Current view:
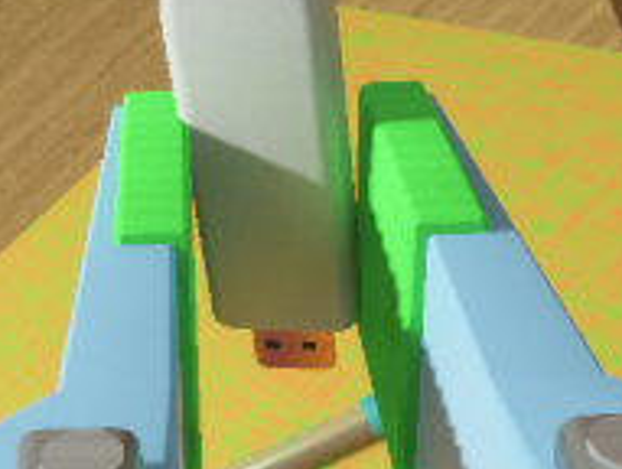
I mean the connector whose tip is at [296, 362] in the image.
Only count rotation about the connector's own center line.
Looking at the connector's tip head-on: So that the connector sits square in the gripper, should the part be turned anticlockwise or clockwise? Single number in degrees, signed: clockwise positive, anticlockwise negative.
+15
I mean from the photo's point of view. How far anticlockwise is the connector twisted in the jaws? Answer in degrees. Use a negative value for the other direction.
-15
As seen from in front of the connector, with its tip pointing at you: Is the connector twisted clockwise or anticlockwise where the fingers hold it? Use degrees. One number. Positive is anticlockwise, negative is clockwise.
+15
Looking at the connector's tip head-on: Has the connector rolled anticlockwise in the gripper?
yes
